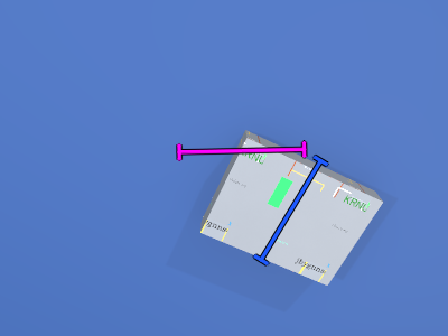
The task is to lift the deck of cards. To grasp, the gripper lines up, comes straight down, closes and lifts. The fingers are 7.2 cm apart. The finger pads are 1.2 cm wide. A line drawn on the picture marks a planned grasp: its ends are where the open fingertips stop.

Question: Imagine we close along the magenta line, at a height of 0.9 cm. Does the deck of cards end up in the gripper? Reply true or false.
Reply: false
